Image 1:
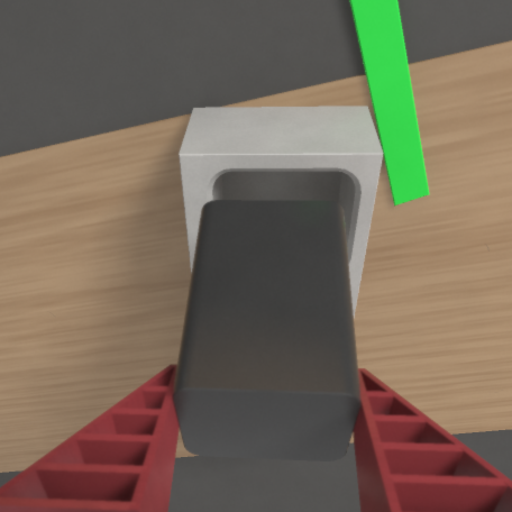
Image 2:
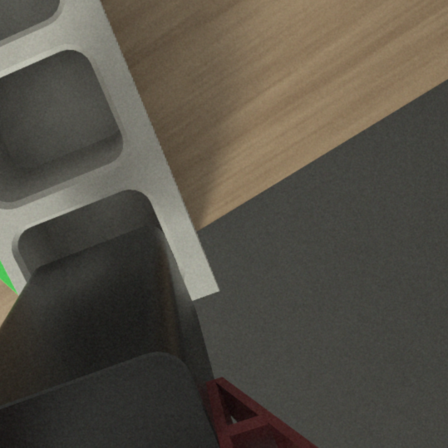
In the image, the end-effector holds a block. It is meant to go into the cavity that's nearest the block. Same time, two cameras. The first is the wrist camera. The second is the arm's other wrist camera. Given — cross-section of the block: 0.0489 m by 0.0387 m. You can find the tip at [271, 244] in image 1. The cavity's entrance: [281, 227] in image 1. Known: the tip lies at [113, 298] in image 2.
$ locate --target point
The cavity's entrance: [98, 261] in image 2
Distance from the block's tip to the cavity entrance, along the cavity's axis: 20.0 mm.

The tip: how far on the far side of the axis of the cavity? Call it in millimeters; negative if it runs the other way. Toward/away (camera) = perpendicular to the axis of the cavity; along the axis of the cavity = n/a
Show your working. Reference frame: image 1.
Image 1: tip at [271, 244], cavity at [281, 227]
Image 2: tip at [113, 298], cavity at [98, 261]
Let g be the gap along the axis, d the offset away from image 1's camera, and s the offset to the right in image 1
s ≈ -4.0 mm
In image 1 it looks 5.9 mm out along the axis: 0.5 g + 0.86 d + 0.02 s = 5.9
In image 2 it looks 11.7 mm out along the axis: 0.48 g - 0.77 d + 0.41 s = 11.7
Solving: g = 20.2 mm, d = -4.8 mm
=> -4.8
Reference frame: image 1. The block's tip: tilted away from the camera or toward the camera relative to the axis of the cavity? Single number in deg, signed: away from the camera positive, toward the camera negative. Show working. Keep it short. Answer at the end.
If it were straight, the block would be seen about 32° from end-on
It's seen about 41° from end-on
Its tail end leans 41 - 32 = 9° away from the camera, so its tip points toward the camera
=> -9
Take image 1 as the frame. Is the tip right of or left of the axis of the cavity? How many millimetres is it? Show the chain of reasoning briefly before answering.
Tip at [271, 244], cavity at [281, 227]
Gap along the axis ≈ 20.0 mm
Pushed straight in, it lands at [271, 216]
Its miss has a component of 10.2 px left
Scale that way ≈ 2.55 px/mm
Offset = 10.2 / 2.55 = 4.0 mm
=> Left, 4.0 mm
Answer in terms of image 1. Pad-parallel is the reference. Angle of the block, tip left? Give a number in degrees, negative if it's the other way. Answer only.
-1
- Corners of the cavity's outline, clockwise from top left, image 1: [210, 173], [358, 173], [344, 274], [216, 272]
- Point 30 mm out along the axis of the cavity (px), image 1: [282, 271]
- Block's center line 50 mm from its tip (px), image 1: [267, 353]
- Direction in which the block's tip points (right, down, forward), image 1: [0.07, -0.82, 0.57]
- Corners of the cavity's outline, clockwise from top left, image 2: [9, 237], [142, 184], [186, 285], [57, 332]
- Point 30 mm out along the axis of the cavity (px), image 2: [95, 309]
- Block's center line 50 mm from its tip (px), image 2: [101, 393]
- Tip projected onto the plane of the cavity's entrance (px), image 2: [113, 268]
